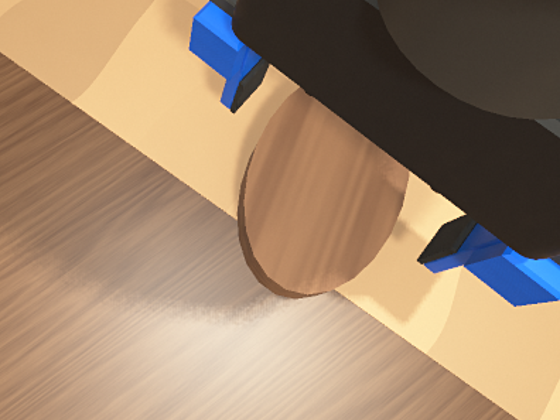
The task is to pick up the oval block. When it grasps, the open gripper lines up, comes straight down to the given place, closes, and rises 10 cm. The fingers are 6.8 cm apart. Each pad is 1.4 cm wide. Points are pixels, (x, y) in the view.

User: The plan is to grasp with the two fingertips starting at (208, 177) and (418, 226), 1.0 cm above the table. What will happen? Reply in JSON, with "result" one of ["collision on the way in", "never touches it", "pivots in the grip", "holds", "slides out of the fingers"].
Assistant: {"result": "holds"}
